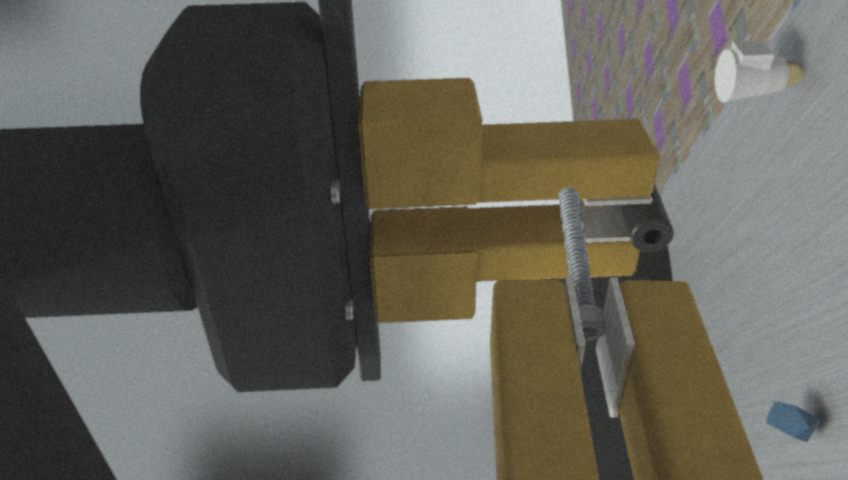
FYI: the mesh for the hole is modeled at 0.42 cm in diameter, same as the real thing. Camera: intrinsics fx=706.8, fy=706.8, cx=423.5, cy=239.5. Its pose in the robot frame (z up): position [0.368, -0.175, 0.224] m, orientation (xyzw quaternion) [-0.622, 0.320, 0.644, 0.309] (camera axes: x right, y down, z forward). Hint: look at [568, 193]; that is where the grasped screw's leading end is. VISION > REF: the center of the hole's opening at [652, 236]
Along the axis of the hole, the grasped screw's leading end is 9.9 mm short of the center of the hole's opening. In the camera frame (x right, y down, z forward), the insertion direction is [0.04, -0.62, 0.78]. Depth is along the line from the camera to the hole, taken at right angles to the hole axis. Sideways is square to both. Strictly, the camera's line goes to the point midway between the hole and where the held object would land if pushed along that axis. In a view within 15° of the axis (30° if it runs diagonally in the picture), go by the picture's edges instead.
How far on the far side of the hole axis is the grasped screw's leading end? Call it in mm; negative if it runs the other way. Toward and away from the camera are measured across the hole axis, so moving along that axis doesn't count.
-25
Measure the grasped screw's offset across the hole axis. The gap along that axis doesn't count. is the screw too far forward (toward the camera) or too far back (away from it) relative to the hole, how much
too far forward, 25 mm
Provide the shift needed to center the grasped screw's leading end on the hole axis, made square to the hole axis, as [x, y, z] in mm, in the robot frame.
[-19.0, -0.5, -22.0]
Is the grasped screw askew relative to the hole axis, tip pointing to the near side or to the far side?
near side
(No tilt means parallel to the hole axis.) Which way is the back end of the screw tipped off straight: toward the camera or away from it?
The back end is tipped away from the camera.
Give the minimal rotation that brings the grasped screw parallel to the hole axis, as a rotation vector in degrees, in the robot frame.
[0, 0, 11]
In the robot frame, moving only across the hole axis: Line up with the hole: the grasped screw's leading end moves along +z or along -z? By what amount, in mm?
-z, 22 mm
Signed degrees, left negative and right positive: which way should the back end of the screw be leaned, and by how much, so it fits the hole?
+4°
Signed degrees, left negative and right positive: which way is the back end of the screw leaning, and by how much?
-4°
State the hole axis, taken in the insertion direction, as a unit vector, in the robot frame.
[0.02, 1.00, -0.04]
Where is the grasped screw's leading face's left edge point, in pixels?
[558, 195]
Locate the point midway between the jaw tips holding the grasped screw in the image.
[584, 314]
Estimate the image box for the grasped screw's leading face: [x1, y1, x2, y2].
[558, 186, 578, 200]
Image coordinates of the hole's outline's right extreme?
[662, 234]
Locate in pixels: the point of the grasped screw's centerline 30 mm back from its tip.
[585, 316]
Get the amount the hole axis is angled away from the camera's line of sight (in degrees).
41°
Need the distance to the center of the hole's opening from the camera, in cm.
16.9 cm
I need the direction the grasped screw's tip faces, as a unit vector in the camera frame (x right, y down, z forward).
[0.03, -0.76, 0.65]
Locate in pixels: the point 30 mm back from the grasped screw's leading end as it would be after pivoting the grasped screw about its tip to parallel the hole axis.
[590, 294]
